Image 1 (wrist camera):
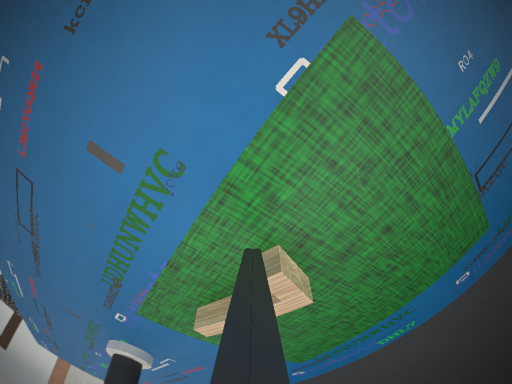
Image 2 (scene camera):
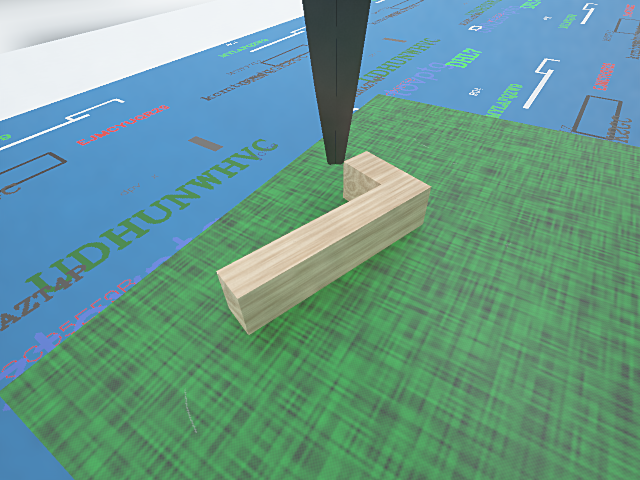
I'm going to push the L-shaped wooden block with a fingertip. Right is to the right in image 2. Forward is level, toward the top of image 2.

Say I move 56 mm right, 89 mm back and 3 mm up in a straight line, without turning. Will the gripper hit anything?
Yes.
